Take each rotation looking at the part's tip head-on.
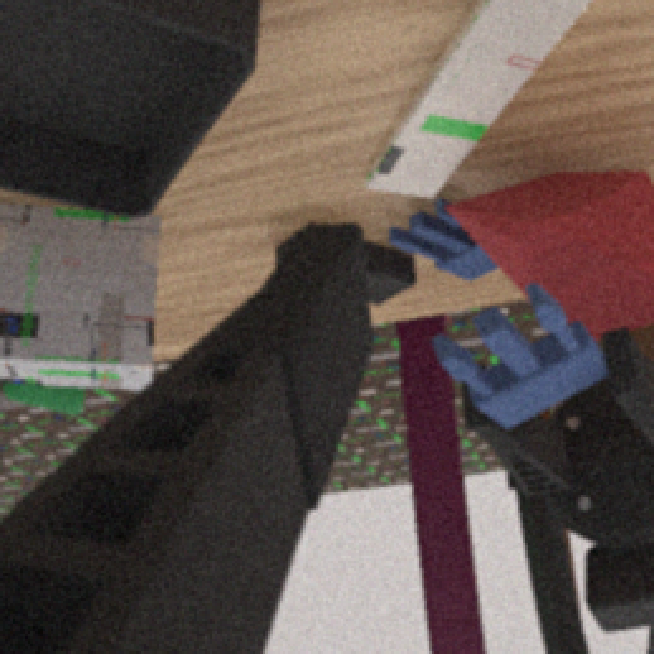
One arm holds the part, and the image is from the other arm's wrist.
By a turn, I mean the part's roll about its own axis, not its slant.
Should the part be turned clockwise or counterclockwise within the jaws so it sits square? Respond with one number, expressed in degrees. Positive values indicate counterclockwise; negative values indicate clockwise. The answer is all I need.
-16
